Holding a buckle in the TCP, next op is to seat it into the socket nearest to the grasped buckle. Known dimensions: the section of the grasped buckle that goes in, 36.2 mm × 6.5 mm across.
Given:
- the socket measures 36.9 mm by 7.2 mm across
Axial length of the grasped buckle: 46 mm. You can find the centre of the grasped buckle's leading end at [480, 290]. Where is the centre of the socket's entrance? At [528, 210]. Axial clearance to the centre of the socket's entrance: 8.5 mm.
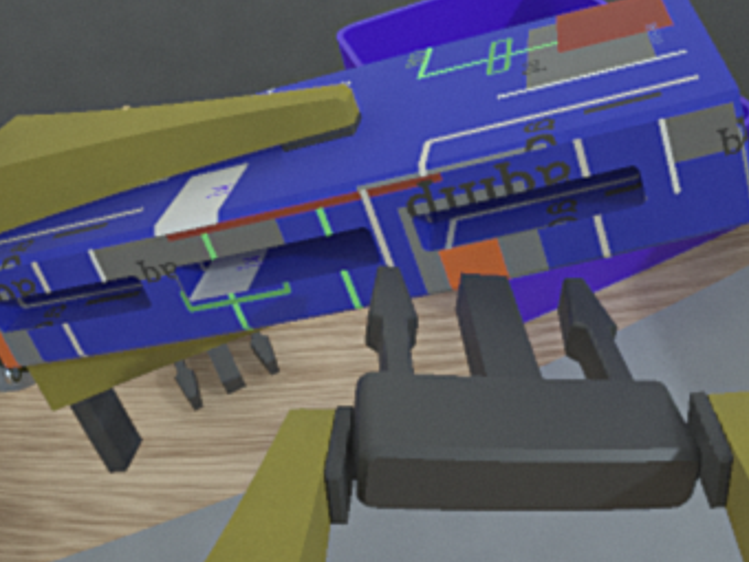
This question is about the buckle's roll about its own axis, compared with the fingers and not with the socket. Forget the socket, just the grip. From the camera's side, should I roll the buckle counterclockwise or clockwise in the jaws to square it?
counterclockwise
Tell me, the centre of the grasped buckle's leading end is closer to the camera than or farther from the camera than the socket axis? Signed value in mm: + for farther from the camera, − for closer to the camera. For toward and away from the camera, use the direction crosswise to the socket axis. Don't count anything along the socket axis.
10.1
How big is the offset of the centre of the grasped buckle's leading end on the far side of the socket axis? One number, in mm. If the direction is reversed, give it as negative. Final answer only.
10.1
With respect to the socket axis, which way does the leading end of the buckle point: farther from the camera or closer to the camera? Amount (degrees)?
farther, 4 degrees
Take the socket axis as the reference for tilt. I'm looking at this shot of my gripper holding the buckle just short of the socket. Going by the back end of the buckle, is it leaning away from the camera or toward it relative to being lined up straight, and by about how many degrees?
Toward the camera, 4°
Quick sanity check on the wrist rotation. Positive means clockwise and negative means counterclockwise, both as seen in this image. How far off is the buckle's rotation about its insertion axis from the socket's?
24°
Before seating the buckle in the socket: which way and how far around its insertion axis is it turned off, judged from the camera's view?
clockwise 24°
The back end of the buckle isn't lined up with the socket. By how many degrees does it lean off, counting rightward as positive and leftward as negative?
+11°
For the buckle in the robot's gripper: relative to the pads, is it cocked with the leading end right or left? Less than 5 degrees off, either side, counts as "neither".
left
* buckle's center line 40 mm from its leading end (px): [526, 452]
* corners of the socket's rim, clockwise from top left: [409, 216], [638, 163], [647, 204], [423, 254]
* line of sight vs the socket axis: 28 degrees
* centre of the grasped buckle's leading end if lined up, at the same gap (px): [527, 237]
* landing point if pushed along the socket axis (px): [483, 262]
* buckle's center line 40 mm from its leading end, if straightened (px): [460, 468]
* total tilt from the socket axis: 12 degrees
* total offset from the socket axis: 12.0 mm
